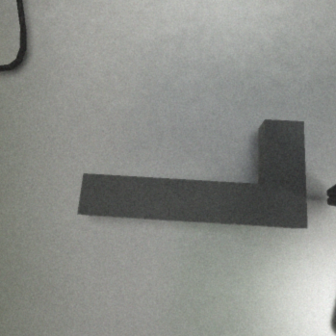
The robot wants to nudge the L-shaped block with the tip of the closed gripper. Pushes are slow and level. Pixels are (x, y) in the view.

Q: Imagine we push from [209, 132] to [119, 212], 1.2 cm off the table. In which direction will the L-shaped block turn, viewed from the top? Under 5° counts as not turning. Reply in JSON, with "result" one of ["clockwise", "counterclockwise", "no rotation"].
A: {"result": "counterclockwise"}
